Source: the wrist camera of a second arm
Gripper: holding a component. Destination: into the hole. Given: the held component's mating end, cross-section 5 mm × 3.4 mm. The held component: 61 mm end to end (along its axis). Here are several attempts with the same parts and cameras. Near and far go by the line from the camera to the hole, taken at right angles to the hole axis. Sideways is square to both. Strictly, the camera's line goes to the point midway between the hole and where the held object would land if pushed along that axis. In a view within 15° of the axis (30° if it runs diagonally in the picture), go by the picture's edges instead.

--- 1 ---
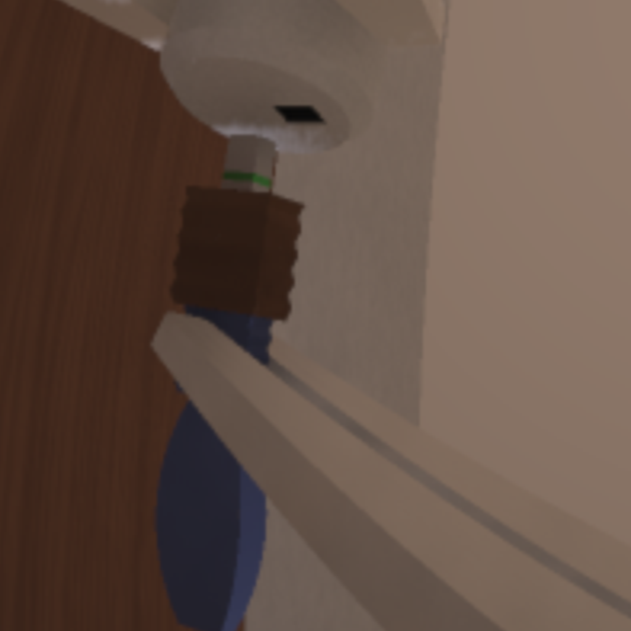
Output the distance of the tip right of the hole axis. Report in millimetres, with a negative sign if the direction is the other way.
-4.9
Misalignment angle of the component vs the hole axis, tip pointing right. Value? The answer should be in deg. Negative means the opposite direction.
-5
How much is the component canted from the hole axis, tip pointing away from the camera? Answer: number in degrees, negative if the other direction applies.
-14

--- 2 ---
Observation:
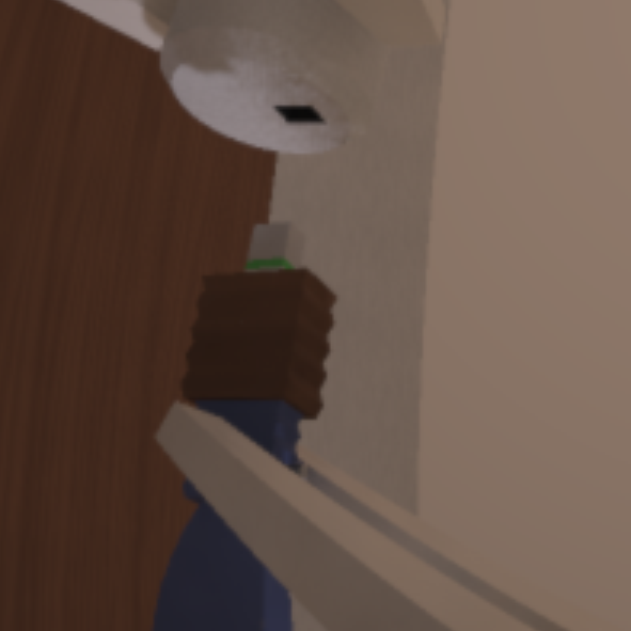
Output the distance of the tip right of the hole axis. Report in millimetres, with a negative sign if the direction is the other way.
1.0
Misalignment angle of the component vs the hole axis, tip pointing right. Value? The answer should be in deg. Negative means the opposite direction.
-1
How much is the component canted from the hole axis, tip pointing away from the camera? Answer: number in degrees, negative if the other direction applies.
7

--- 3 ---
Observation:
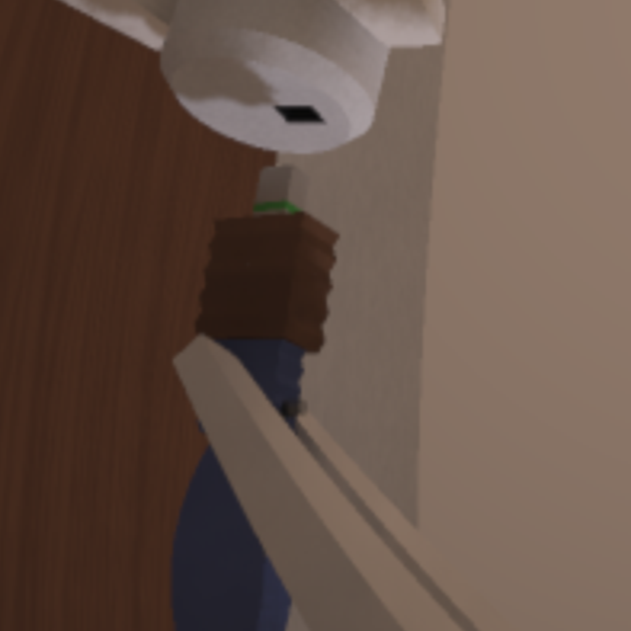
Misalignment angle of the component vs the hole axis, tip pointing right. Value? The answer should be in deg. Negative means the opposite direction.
-3
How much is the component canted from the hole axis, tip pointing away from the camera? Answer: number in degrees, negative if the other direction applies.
0

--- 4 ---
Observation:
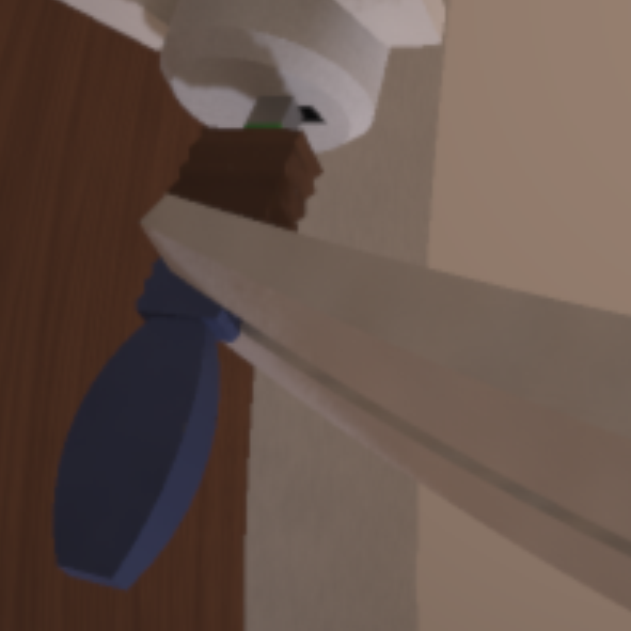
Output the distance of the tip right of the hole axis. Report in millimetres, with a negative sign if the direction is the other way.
-2.5
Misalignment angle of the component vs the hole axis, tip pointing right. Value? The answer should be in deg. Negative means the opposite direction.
8
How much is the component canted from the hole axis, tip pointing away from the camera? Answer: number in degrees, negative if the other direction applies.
13

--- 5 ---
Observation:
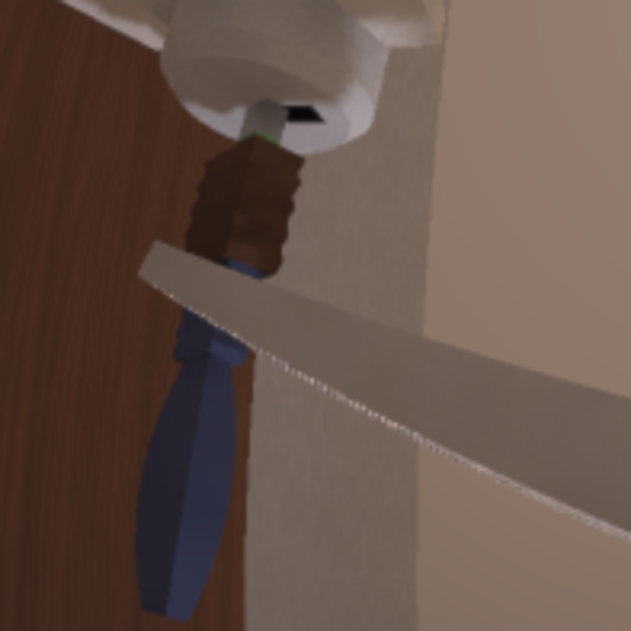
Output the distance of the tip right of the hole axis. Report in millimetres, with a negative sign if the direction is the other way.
-4.1
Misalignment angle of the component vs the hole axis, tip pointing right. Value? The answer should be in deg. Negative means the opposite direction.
0
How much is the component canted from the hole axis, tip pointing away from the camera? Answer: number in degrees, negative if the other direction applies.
0

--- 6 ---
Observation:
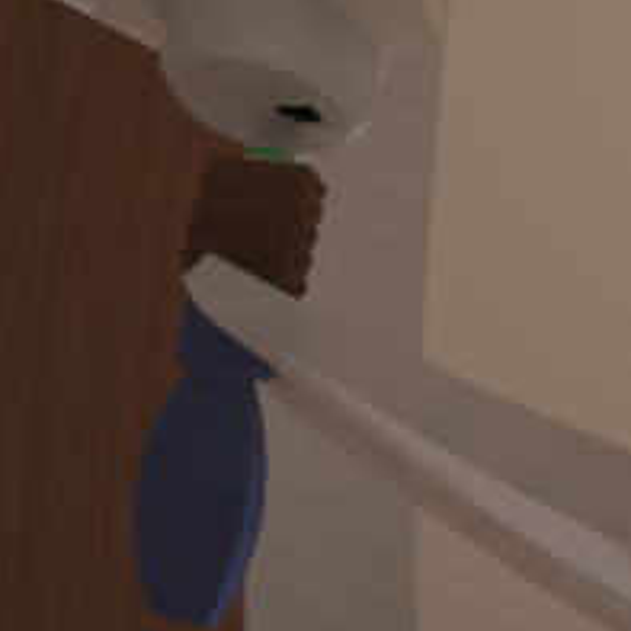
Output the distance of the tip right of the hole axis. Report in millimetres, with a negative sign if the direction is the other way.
-2.2
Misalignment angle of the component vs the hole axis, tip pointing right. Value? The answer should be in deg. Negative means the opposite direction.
0
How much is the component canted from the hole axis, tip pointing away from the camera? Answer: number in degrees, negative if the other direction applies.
0

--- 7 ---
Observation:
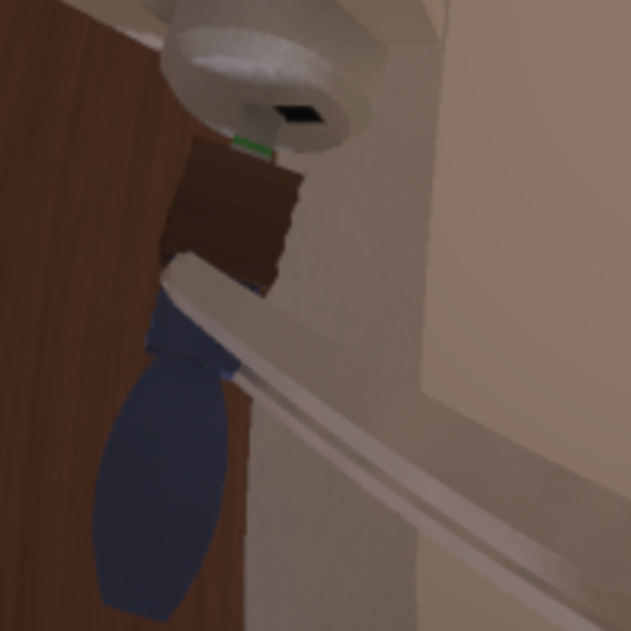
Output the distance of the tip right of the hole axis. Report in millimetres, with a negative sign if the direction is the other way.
-4.5
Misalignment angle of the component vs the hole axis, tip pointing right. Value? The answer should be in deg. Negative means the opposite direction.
3
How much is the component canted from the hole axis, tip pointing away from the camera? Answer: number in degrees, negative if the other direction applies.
0

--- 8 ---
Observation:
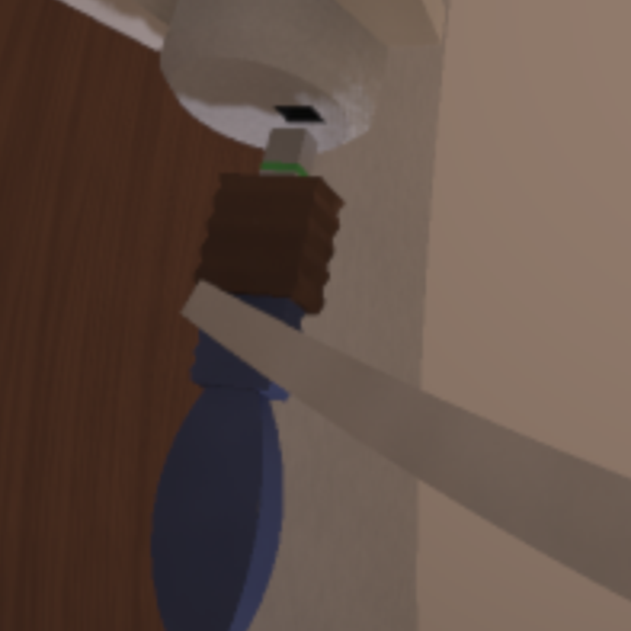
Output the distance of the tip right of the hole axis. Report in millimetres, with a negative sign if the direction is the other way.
0.0
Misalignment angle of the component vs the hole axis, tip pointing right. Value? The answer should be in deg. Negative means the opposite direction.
0
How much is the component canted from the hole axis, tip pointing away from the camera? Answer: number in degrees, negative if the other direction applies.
0
